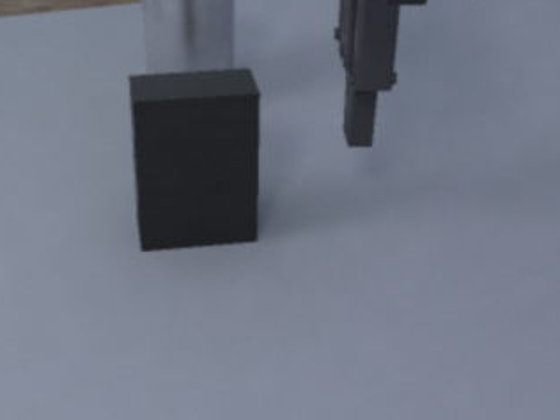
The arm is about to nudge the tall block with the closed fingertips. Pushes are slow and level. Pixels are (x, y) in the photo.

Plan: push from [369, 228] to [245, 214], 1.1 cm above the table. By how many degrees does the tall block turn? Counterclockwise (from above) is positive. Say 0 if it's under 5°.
0
